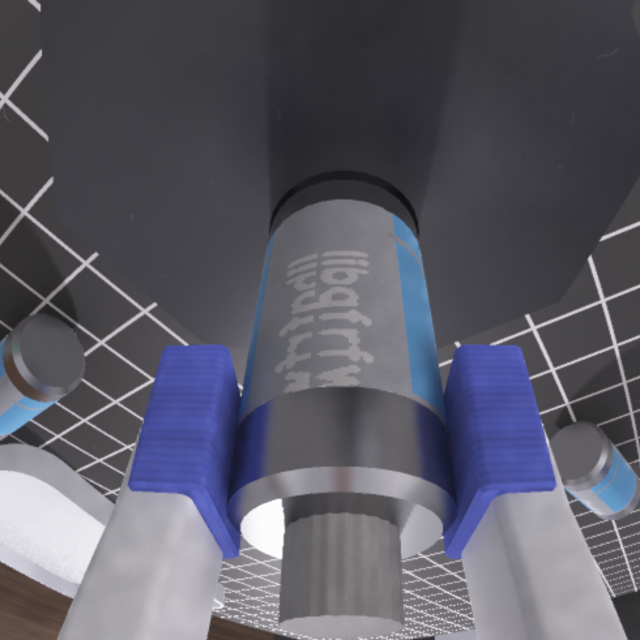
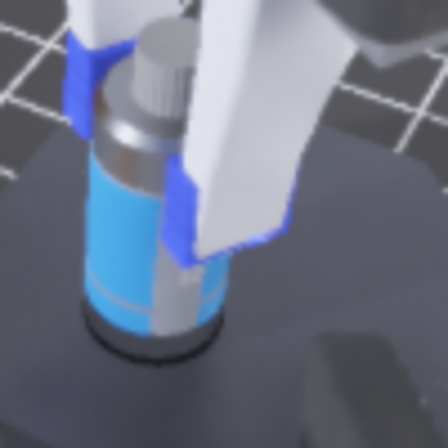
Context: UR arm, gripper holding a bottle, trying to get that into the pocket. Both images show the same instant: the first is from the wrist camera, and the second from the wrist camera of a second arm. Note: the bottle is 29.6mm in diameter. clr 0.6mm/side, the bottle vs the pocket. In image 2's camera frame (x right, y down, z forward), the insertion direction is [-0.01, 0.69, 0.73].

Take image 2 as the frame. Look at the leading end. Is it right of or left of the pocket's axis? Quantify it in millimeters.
0 mm
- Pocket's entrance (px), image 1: [344, 236]
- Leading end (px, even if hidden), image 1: [343, 237]
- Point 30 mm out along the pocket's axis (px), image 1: [344, 342]
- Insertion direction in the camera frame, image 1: [0.00, -0.79, 0.61]
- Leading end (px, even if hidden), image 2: [152, 309]
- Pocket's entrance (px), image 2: [153, 310]
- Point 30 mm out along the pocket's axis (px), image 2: [162, 214]
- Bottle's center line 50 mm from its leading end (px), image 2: [167, 141]
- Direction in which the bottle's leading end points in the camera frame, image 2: [-0.01, 0.69, 0.73]
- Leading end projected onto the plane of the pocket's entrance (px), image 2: [152, 310]
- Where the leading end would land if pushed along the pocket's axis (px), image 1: [343, 236]
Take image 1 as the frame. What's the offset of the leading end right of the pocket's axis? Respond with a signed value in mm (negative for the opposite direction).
0
